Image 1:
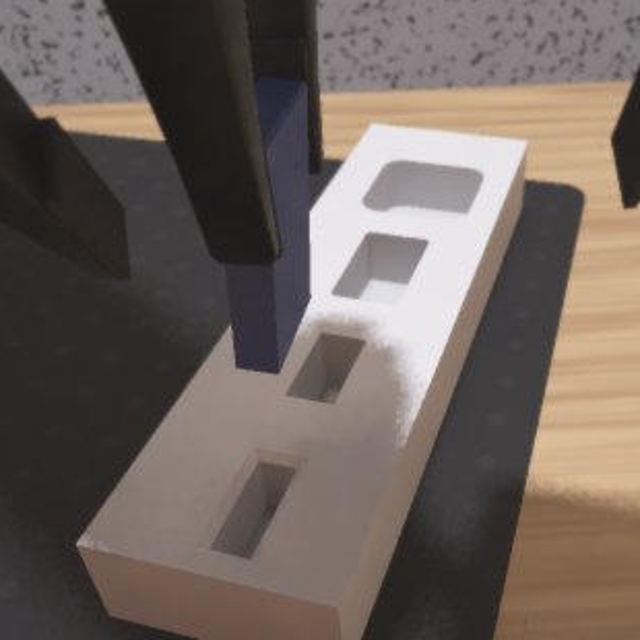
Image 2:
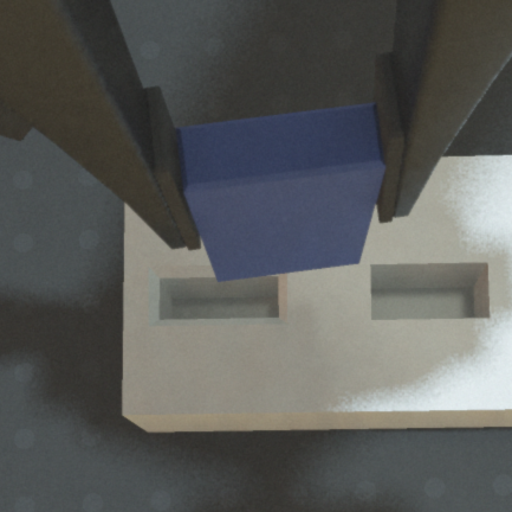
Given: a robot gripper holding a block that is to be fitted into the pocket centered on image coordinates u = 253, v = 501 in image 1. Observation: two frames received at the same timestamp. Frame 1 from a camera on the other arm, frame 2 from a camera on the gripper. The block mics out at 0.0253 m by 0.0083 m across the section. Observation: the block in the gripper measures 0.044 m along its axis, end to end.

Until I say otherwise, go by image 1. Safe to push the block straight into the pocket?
No. Swing the block's back end 4° left, pivoting on its tip. Turn it 7° clockwise, as seen from its back end. Shift the block 10.3 mm left and 12.9 mm to the near side. Then guide it straight in.
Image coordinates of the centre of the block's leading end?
(275, 334)
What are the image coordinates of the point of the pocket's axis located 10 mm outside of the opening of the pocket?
(246, 468)
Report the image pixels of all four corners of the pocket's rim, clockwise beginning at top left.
(257, 454), (297, 462), (249, 553), (206, 543)
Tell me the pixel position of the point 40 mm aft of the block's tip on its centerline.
(263, 132)
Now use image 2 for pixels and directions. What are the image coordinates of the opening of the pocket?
(217, 295)
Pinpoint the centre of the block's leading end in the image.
(285, 251)
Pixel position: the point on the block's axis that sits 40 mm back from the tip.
(281, 158)
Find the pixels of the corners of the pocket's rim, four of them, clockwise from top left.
(157, 275), (278, 272), (278, 315), (157, 317)
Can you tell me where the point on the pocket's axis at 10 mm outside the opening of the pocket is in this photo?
(211, 280)
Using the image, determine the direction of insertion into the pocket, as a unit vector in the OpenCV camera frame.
[0.02, 0.11, 0.99]
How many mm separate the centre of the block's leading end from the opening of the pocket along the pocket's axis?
32.6 mm
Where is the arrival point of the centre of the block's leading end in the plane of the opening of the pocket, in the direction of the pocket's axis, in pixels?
(292, 305)
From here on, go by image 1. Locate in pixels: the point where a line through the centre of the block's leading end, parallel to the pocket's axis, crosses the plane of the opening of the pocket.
(293, 451)
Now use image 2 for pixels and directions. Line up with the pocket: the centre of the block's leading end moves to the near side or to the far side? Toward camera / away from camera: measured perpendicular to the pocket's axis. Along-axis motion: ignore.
far side
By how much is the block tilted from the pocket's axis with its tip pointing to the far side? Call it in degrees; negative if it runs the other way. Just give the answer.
4
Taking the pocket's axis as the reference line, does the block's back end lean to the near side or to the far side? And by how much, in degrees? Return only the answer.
near side, 4°
